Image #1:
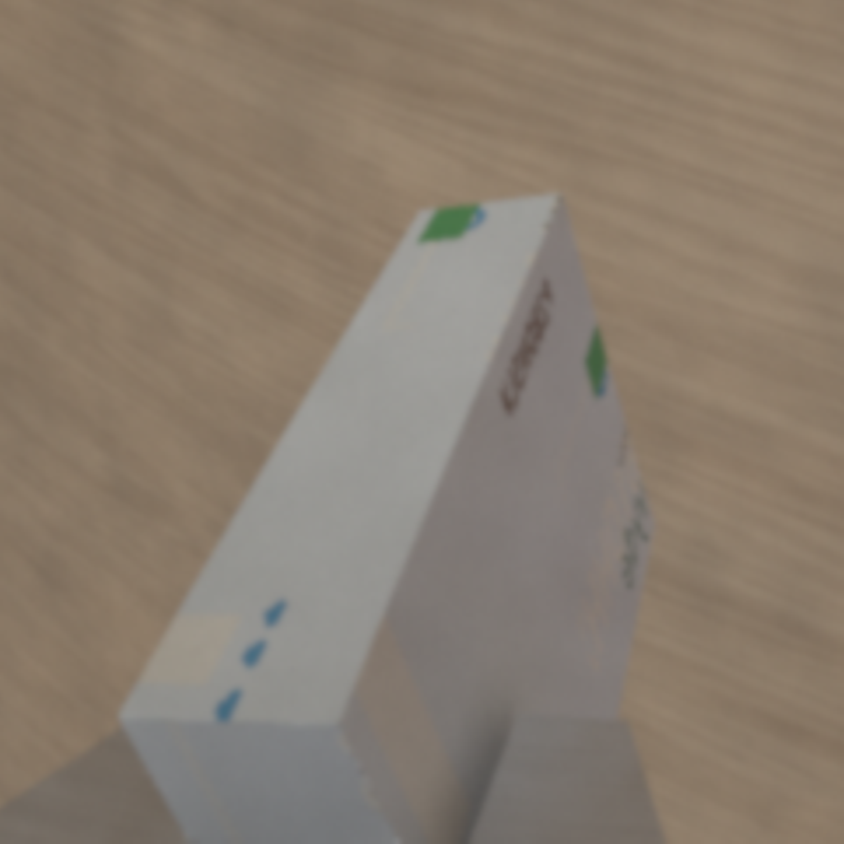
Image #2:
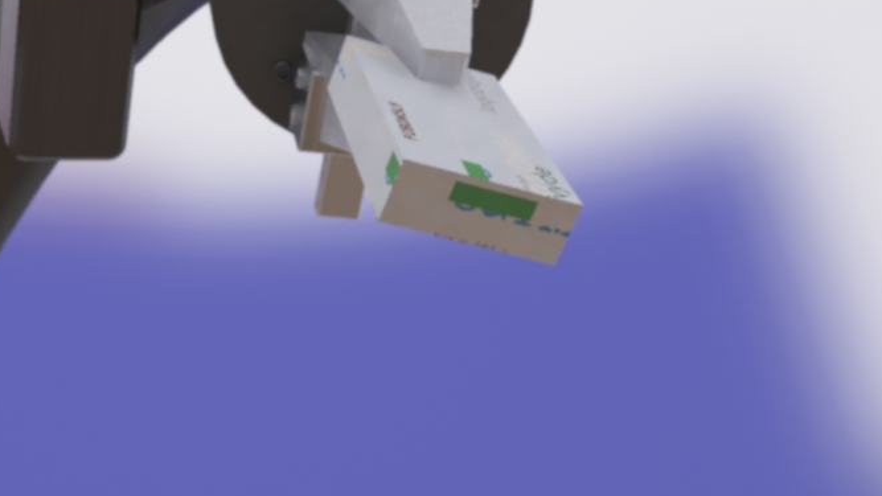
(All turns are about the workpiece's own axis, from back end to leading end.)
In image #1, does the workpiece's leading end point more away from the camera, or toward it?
Away
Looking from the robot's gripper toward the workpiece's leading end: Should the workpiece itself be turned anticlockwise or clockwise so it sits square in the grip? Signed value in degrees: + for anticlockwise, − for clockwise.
-9.7
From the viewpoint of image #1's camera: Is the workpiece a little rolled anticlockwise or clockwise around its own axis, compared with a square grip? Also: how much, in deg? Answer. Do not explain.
Anticlockwise, 9.7 degrees
